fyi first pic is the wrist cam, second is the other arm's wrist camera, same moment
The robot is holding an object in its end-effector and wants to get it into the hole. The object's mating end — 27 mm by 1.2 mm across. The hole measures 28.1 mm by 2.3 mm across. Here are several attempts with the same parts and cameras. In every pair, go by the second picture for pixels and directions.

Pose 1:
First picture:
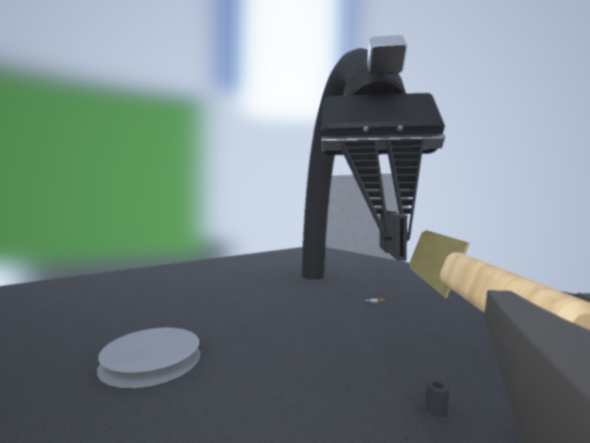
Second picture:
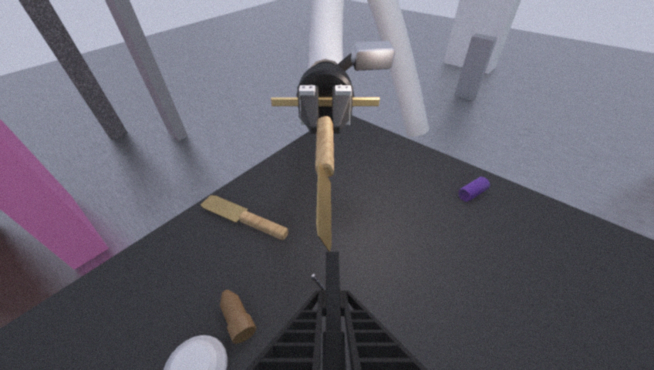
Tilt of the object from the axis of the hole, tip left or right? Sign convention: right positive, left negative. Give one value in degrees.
0
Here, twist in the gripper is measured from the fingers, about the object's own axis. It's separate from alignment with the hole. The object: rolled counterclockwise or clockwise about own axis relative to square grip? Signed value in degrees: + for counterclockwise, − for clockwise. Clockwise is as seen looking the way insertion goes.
-20
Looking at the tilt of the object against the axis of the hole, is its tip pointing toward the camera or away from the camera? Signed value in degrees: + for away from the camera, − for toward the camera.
0
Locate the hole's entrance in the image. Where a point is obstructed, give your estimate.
(332, 265)
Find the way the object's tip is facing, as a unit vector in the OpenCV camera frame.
[0.00, 0.72, -0.70]

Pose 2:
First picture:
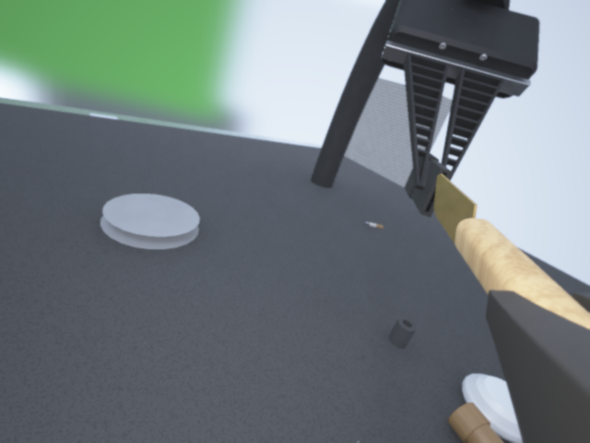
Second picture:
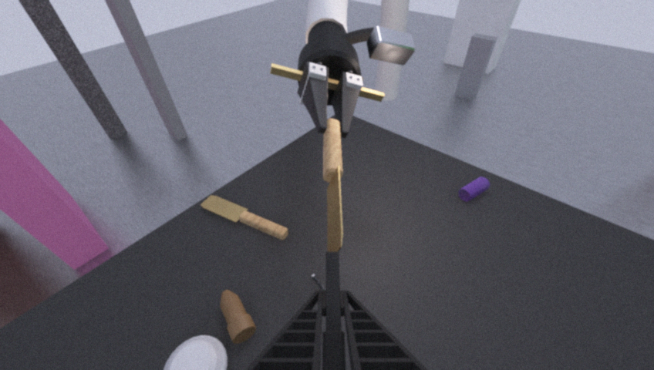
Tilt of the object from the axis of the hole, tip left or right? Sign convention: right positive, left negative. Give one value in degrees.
0
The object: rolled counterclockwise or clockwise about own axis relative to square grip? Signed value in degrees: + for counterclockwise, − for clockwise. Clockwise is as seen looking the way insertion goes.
1
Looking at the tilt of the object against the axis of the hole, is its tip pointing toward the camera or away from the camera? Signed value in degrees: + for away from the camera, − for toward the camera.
0
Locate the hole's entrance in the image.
(332, 265)
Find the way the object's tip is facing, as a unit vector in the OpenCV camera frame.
[0.01, 0.71, -0.70]
